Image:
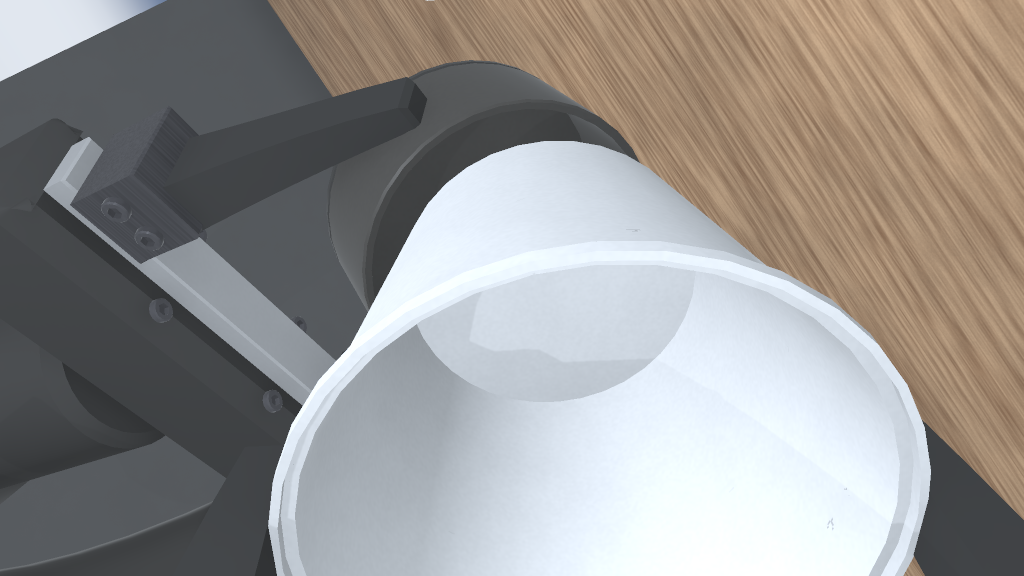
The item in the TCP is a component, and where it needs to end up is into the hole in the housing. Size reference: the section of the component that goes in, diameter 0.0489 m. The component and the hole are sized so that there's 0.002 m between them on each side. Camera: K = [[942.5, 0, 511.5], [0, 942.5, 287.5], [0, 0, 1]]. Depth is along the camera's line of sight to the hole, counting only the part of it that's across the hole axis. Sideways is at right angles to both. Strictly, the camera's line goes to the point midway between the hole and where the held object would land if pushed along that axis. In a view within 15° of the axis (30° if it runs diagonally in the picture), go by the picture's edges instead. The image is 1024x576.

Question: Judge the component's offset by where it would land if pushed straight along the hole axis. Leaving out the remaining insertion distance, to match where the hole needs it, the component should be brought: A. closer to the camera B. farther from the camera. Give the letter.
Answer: B

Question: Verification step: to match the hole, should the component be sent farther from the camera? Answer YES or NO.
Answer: YES

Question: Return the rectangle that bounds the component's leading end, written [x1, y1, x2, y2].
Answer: [402, 141, 699, 403]

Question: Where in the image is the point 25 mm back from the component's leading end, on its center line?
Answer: [568, 367]

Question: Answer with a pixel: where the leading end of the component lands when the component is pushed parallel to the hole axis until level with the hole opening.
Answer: [514, 243]

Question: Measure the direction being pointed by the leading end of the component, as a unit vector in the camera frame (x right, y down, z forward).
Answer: [-0.06, -0.49, 0.87]

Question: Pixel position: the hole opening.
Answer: [516, 253]

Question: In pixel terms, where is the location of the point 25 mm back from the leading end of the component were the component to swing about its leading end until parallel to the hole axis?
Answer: [625, 358]

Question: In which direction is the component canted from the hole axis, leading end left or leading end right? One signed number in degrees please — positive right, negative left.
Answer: 15.6

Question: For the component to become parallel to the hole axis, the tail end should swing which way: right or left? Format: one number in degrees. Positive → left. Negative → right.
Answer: -15.6
